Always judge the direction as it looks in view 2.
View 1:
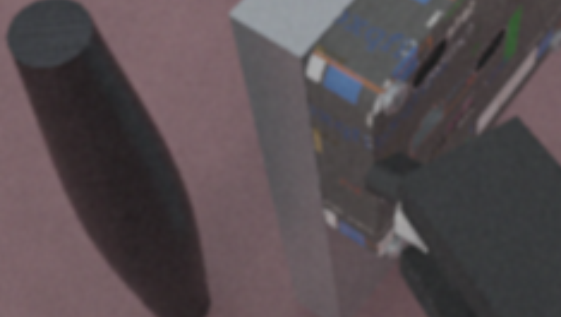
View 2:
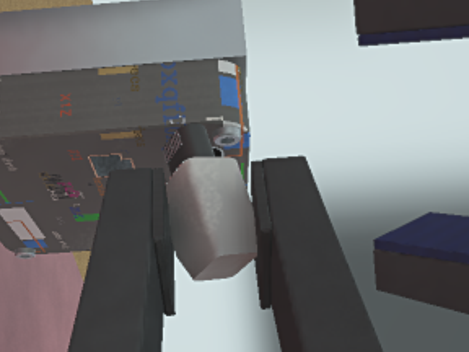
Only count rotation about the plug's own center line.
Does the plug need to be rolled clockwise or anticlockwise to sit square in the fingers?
anticlockwise
